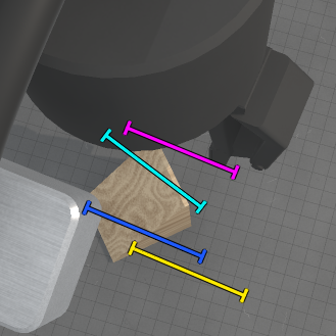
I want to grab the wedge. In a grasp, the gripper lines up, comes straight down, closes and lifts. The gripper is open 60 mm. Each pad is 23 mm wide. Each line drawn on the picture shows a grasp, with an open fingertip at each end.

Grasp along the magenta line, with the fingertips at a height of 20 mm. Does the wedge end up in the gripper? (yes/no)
no
